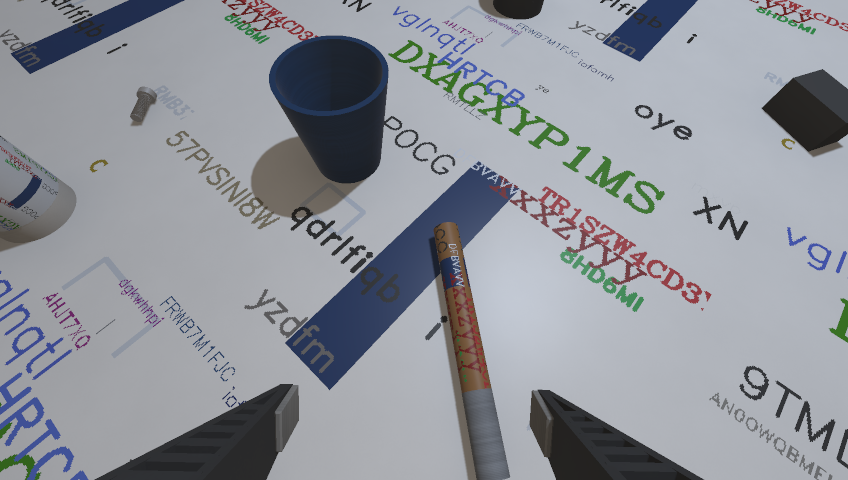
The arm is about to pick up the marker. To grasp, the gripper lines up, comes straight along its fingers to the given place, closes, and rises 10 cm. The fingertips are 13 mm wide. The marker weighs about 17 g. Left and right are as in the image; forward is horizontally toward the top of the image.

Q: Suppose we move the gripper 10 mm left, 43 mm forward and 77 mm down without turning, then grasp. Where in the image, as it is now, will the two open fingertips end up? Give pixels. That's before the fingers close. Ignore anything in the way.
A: (329, 331) and (465, 334)

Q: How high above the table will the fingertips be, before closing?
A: 8 mm

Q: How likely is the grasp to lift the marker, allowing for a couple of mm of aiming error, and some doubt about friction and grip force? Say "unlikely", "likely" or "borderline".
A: unlikely
